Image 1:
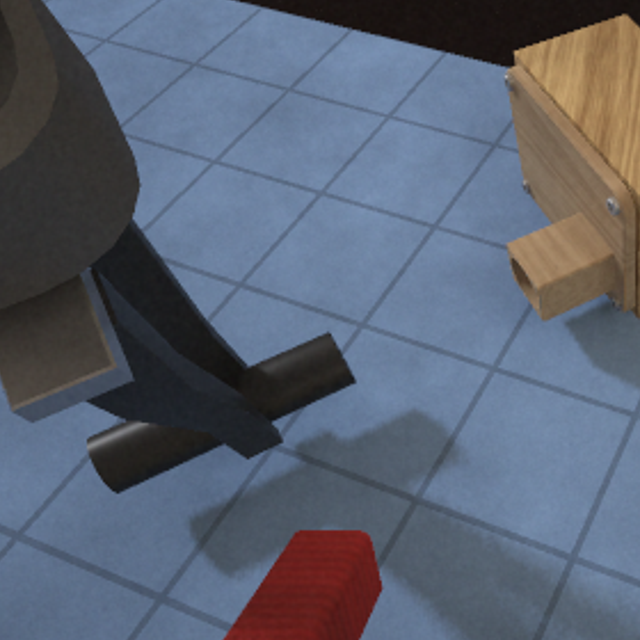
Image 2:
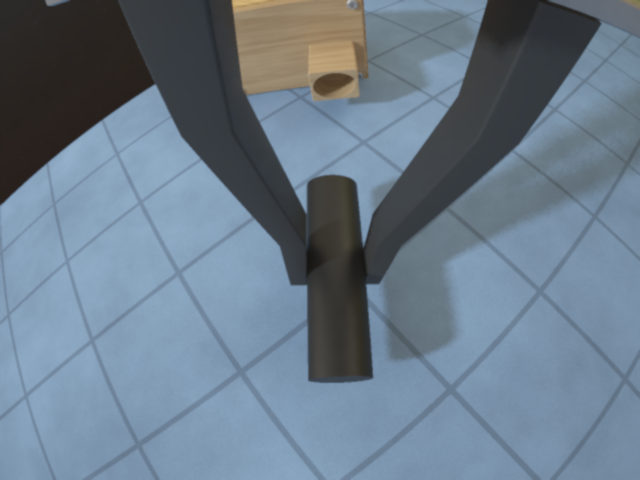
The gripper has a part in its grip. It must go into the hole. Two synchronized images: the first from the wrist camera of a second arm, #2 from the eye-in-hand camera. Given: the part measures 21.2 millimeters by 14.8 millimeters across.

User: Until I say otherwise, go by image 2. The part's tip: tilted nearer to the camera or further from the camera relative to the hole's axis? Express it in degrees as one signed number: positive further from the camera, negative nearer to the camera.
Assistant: 0
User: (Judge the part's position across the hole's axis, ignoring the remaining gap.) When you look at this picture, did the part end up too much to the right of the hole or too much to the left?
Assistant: left
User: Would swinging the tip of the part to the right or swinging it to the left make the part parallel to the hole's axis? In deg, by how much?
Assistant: 1 degree right
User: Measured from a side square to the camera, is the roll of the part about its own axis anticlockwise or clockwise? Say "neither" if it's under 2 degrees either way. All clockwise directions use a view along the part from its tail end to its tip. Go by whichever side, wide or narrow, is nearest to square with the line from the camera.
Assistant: Clockwise
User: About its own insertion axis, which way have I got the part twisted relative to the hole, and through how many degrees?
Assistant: Clockwise, through 9 degrees.
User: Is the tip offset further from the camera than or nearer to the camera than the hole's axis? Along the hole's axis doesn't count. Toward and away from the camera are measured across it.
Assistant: Further
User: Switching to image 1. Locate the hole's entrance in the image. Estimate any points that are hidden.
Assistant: (524, 283)
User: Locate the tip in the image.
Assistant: (342, 357)
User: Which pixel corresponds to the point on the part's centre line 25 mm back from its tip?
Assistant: (271, 389)
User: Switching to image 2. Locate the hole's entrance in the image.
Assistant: (334, 85)
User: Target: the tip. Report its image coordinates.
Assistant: (331, 186)
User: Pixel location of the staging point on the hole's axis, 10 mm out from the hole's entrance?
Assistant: (335, 96)
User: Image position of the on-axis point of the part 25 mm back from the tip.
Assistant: (334, 237)
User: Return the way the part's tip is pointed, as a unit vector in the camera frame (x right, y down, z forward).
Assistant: [-0.02, -0.86, 0.50]
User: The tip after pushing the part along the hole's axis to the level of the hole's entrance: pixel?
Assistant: (328, 87)
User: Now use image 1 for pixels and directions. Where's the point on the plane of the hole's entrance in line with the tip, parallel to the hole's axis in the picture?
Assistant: (520, 279)
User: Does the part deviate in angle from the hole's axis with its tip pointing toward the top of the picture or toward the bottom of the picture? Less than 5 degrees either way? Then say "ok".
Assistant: ok
